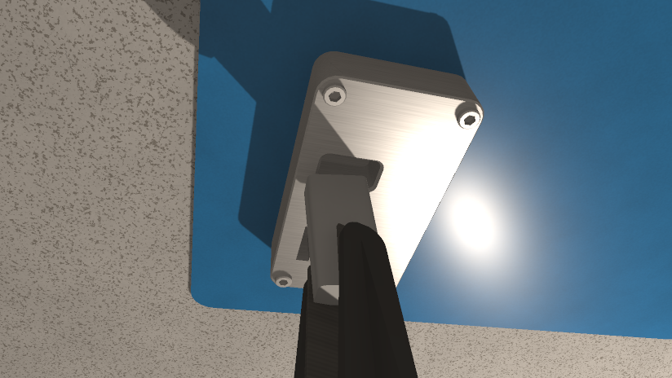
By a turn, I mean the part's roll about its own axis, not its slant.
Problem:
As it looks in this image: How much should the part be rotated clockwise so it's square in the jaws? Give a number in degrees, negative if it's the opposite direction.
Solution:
20
